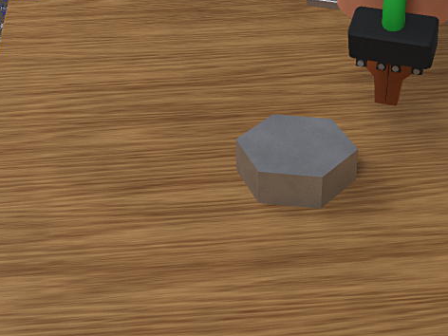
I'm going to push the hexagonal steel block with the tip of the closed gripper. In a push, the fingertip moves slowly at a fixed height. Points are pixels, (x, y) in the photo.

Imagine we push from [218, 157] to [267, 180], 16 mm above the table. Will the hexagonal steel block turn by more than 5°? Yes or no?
Yes
